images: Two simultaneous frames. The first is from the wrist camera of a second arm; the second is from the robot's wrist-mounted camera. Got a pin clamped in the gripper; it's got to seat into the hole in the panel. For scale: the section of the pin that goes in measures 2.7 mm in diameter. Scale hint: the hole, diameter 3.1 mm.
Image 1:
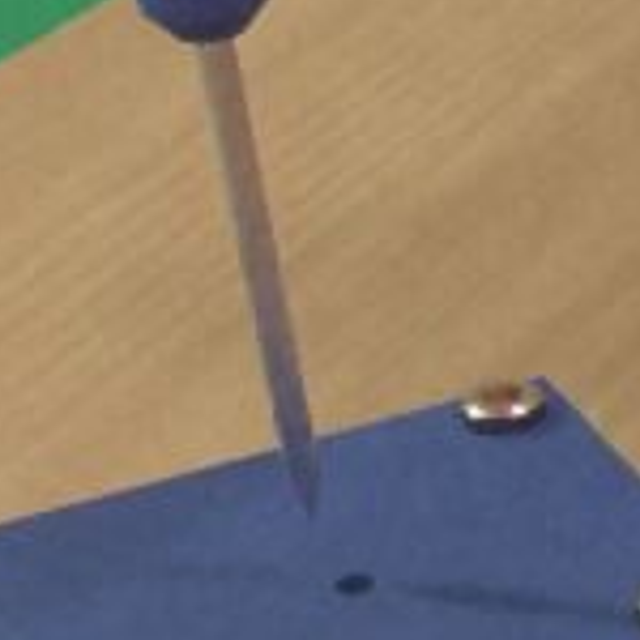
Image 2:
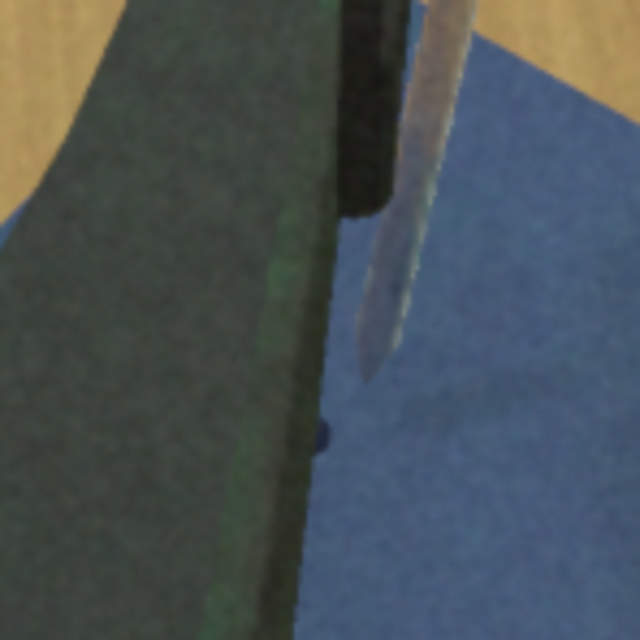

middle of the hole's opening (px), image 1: (354,584)
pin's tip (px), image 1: (312,518)
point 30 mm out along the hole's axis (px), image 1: (277,198)
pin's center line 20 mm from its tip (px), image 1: (259,263)
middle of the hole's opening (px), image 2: (305,433)
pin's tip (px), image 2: (366,382)
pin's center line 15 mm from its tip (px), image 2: (406,206)
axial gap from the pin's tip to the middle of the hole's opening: 5 mm
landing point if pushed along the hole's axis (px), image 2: (353,435)
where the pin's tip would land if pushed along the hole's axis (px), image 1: (324,576)
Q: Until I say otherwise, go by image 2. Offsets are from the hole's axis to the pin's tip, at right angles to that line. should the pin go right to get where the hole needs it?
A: no
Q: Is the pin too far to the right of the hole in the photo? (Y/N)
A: Y
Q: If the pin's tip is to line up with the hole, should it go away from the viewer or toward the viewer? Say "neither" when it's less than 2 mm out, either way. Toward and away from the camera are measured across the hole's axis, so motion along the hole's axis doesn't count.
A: neither
